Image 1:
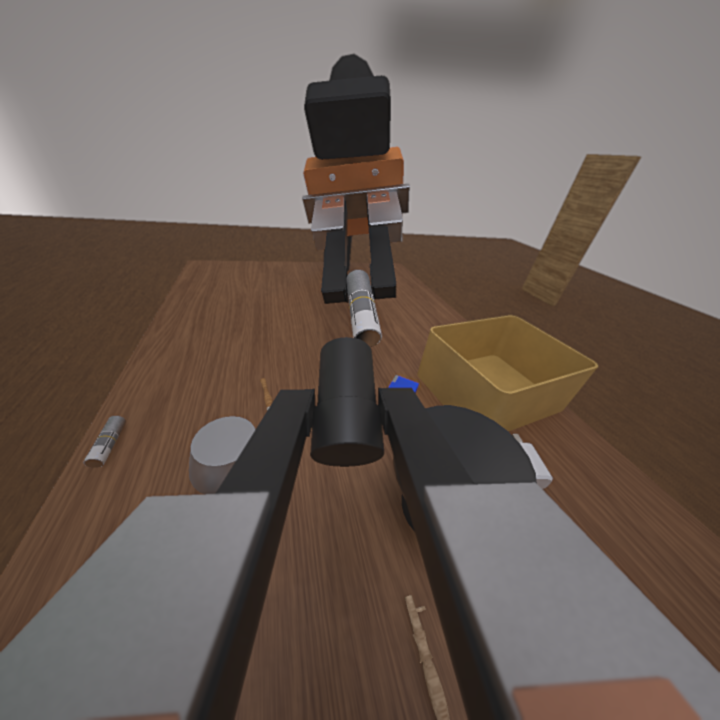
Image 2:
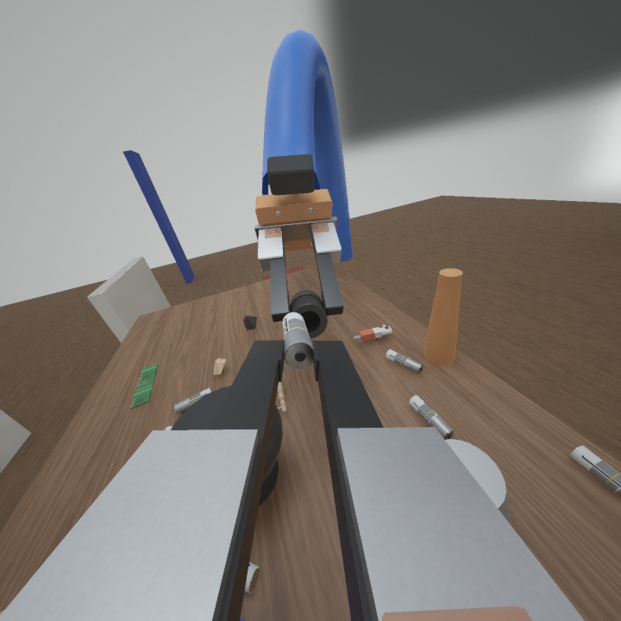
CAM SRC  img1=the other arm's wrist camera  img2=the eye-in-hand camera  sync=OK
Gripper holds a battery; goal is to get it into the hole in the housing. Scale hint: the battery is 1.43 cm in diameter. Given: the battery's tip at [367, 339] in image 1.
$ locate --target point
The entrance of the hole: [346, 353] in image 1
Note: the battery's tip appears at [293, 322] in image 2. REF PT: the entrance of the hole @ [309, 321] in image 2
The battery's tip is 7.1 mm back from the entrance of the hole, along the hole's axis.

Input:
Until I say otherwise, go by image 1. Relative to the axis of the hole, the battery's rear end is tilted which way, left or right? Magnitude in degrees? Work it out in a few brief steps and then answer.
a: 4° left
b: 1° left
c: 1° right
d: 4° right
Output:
Tip at [367, 339]
50 mm back along its center line: [357, 279]
If it were straight, that would be at [363, 277]
The difference has a component of 5.7 px left
At about 1.62 px/mm, that's 5.7 / 1.62 = 3.5 mm
Its rear end leans asin(3.5 / 50) = 4° that way, so its tip points right
So: a

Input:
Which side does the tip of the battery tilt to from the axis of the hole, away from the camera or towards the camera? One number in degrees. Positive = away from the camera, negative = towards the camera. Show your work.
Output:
Tip at [367, 339]
50 mm back along its center line: [357, 279]
If it were straight, that would be at [363, 277]
The difference has a component of 1.6 px away from the camera
At about 1.36 px/mm, that's 1.6 / 1.36 = 1.2 mm
Its rear end leans asin(1.2 / 50) = 1° that way, so its tip points towards the camera
So: -1

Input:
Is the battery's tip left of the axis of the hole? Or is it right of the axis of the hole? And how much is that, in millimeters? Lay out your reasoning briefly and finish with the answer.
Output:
Tip at [367, 339], hole at [346, 353]
Gap along the axis ≈ 7.1 mm
Pushed straight in, it lands at [368, 349]
Its miss has a component of 22.6 px right
Scale that way ≈ 2.03 px/mm
Offset = 22.6 / 2.03 = 11.1 mm
So: right, 11.1 mm

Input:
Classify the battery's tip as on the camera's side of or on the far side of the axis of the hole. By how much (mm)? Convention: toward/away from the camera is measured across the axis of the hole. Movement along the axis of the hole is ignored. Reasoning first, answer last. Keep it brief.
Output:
Image 1: tip at [367, 339], hole at [346, 353]
Image 2: tip at [293, 322], hole at [309, 321]
Let g be the gap along the axis, d the offset away from image 1's camera, and s the offset to the right in image 1
s ≈ 11.2 mm
In image 1 it looks 7.4 mm out along the axis: 0.79 g - 0.62 d + 0.03 s = 7.4
In image 2 it looks -1.5 mm out along the axis: 0.3 g + 0.95 d - 0.13 s = -1.5
Solving: g = 7.1 mm, d = -2.3 mm
So: camera's side, 2.3 mm
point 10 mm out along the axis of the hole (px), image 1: [346, 338]
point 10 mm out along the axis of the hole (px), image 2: [310, 325]
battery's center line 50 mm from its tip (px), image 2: [300, 356]
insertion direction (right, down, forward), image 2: [-0.06, -0.25, 0.97]
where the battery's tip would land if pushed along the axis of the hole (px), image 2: [293, 319]

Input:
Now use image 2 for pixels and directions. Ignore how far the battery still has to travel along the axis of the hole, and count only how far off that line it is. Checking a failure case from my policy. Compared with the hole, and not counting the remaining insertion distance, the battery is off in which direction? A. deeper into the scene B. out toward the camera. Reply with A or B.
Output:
B

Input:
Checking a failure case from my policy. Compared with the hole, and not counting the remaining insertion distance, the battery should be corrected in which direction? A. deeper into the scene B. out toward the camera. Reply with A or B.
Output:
A
